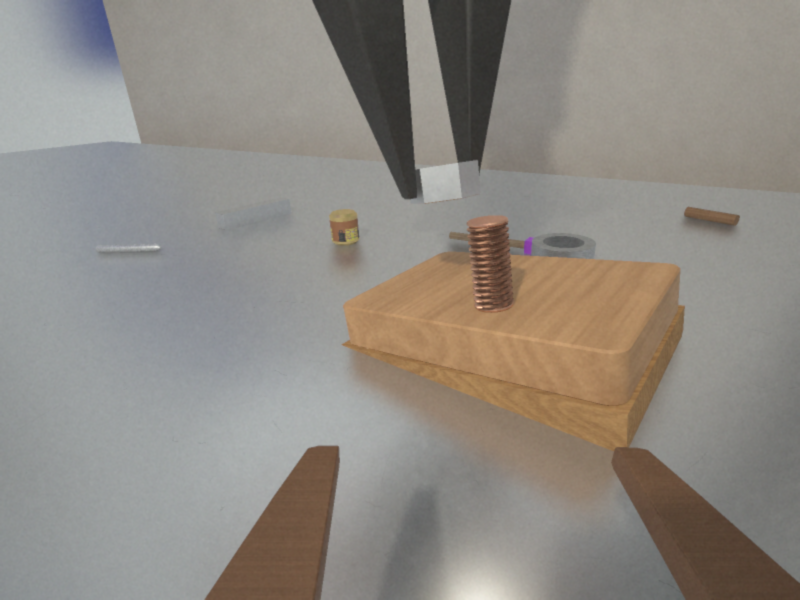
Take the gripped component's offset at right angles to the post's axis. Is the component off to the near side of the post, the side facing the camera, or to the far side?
far
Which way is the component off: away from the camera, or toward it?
away
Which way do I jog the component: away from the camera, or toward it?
toward
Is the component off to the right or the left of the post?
It's off to the left.
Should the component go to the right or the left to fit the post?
It should go to the right.
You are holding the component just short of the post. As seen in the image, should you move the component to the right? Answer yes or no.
Yes
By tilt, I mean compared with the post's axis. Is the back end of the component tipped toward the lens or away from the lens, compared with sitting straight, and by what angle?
Away from the lens, 5°
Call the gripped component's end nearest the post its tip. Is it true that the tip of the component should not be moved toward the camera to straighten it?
Yes
